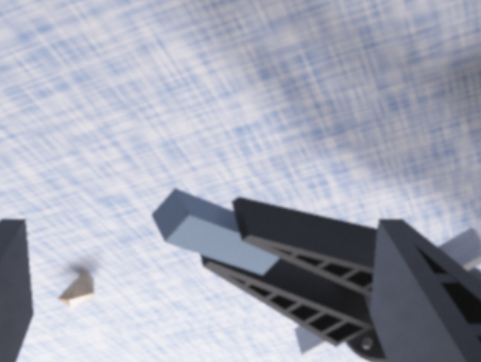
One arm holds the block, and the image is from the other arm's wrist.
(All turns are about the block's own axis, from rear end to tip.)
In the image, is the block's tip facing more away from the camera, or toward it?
toward

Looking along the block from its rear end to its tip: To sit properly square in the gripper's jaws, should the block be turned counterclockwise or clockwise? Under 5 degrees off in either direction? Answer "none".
counterclockwise

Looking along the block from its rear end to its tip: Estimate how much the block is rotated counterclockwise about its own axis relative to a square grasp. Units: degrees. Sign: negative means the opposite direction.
-13
